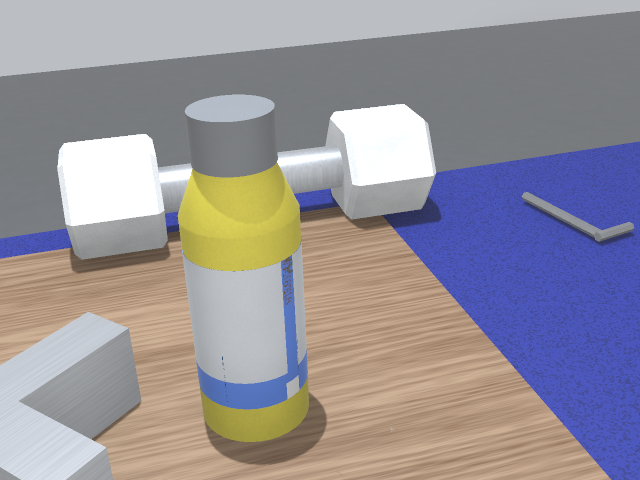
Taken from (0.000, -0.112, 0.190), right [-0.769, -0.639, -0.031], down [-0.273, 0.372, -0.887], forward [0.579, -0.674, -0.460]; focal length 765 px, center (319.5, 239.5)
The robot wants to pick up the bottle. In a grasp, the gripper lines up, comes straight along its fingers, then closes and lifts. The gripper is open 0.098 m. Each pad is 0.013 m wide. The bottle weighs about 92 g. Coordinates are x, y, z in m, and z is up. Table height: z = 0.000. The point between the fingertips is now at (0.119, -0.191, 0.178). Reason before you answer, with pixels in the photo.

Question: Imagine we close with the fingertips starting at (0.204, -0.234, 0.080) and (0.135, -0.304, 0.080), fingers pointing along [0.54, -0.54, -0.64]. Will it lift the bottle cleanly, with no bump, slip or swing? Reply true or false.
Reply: Open fingertips: (88, 228) and (384, 208)
Their height above the table: 0.080 m
Way in: clear.
The fingers overlap it by 0.021 m from their tips.
Width at the pads: 0.039 m
Once gripped, the pads press on it head-on.
Weight: about 92 g
Center of mass: (245, 287)
The pads can hold that.
Answer: true
